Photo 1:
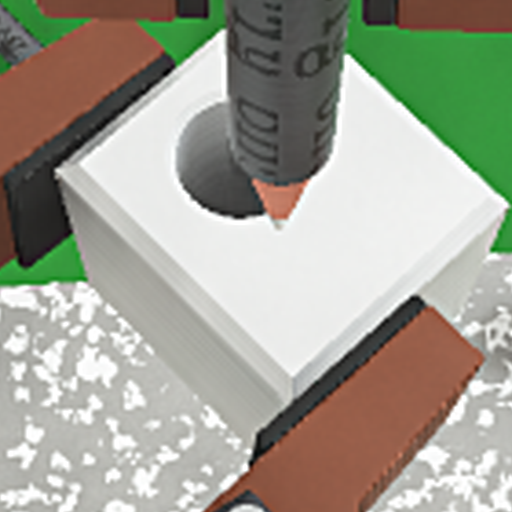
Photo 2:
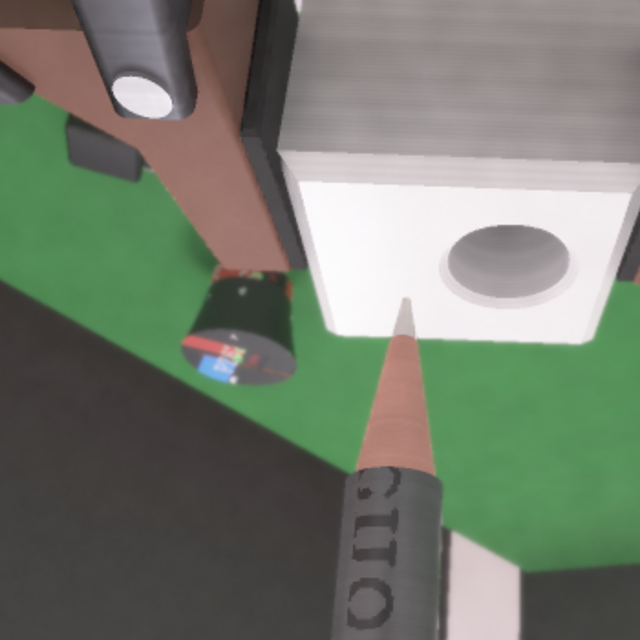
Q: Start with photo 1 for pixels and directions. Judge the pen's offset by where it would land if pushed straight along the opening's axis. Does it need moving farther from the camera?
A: Yes.
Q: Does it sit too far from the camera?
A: No.
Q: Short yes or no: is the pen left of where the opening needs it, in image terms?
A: No
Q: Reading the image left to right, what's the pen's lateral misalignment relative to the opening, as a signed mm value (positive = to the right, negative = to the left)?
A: +4.4 mm
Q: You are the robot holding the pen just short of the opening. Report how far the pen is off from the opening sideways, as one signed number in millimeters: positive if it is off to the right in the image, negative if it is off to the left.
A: +4.4 mm
